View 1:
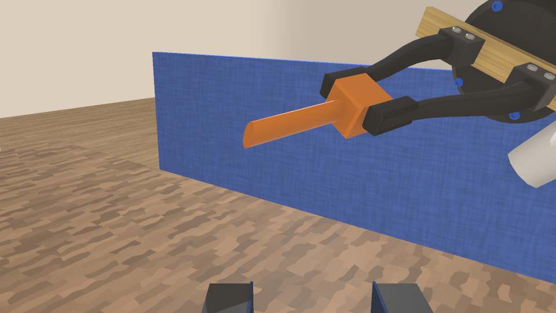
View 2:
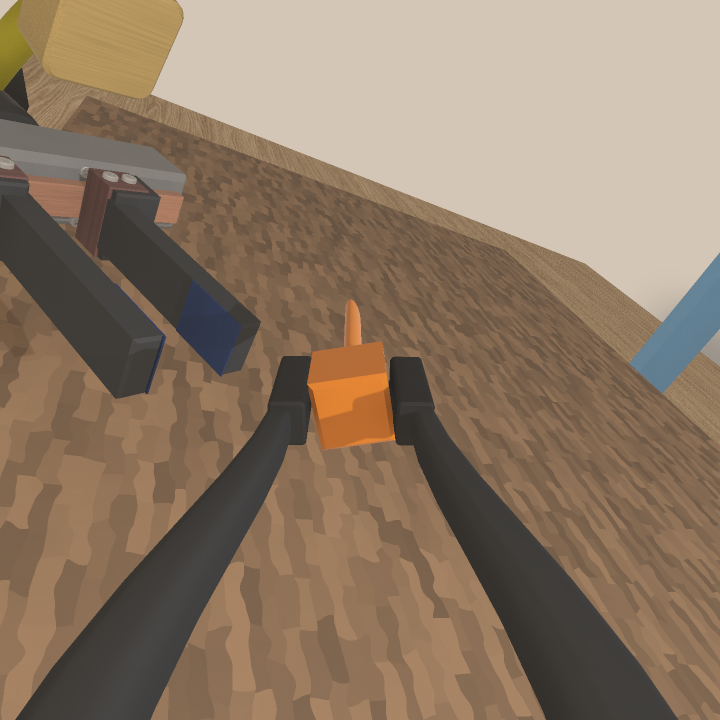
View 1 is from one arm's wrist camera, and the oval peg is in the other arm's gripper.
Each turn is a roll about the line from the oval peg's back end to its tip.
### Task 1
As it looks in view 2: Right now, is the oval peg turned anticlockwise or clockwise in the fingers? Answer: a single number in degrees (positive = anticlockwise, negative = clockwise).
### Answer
10

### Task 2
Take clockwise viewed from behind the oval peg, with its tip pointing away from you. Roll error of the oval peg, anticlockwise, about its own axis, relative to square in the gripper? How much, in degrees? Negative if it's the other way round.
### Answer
10

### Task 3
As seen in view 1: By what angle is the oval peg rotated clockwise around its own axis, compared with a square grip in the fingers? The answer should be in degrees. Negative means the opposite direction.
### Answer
10

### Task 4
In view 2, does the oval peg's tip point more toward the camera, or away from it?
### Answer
away
